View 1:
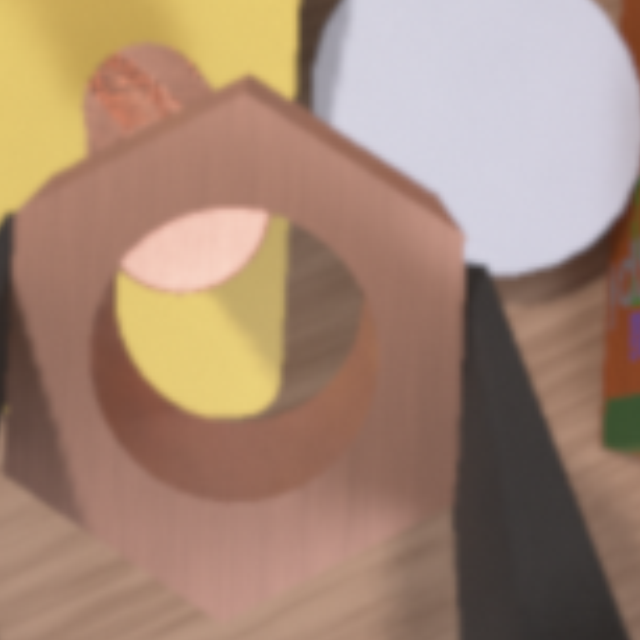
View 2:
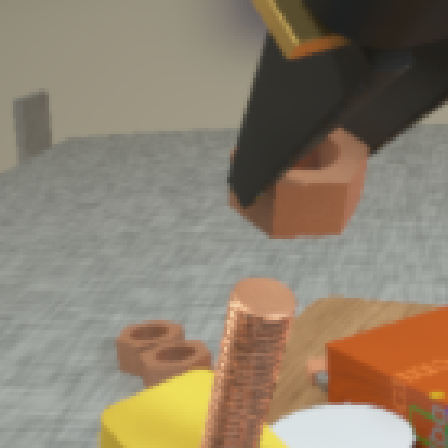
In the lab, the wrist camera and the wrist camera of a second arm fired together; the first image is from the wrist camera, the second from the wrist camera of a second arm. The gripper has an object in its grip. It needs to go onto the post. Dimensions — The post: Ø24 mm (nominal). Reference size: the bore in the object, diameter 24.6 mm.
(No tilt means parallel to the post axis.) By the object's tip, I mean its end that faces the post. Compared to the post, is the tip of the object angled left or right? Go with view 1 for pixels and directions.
Right.
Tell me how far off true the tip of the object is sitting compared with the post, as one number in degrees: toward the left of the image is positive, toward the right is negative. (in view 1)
-8°
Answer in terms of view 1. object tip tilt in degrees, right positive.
8
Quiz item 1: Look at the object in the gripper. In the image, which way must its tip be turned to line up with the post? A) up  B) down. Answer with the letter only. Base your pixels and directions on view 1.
A
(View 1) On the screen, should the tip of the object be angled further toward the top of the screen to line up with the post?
Yes
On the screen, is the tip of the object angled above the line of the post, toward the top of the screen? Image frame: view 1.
No
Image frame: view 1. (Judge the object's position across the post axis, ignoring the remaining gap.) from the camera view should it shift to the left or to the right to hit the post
to the left
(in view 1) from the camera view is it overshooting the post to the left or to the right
to the right
